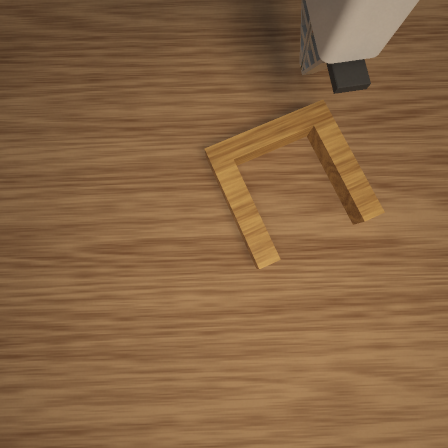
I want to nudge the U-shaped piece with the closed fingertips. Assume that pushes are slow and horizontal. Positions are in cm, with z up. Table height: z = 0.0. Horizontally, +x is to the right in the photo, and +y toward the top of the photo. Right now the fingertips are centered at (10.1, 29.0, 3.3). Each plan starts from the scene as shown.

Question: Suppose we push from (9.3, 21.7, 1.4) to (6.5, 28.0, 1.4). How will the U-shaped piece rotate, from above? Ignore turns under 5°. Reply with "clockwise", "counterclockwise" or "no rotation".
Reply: counterclockwise

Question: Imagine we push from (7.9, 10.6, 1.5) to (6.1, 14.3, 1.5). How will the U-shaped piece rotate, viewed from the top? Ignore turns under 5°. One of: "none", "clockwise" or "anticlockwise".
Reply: clockwise

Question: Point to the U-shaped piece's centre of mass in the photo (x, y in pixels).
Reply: (284, 171)

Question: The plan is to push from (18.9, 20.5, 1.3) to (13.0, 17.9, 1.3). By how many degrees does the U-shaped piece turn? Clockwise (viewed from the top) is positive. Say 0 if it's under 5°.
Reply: 16

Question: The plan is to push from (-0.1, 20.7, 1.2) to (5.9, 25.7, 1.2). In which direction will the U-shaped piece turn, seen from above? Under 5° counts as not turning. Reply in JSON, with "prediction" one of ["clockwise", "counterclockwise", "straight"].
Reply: {"prediction": "clockwise"}

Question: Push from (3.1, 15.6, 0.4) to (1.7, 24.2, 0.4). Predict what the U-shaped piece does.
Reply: It slides, and turns clockwise by about 10° (seen from above).

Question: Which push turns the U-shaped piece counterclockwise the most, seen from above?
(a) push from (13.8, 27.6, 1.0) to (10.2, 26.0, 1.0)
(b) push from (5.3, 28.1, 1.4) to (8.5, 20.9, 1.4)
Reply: (a)

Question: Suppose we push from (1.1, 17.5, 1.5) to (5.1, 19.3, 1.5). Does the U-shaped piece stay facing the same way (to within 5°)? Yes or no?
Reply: Yes

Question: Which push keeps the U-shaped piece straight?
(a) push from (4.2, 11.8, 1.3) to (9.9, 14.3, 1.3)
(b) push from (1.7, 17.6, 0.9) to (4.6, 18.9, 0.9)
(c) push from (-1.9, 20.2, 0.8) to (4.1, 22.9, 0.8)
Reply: (b)

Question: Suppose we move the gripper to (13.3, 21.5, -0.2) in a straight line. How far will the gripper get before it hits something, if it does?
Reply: About 3.6 cm

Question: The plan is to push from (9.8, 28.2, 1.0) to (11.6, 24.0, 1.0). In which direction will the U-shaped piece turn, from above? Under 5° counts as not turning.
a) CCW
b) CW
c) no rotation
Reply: b

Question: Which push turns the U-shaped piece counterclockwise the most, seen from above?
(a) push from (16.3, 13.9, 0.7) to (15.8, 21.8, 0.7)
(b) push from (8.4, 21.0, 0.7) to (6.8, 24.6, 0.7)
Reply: (a)

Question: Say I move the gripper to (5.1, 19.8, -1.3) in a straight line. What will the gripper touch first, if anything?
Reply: The U-shaped piece
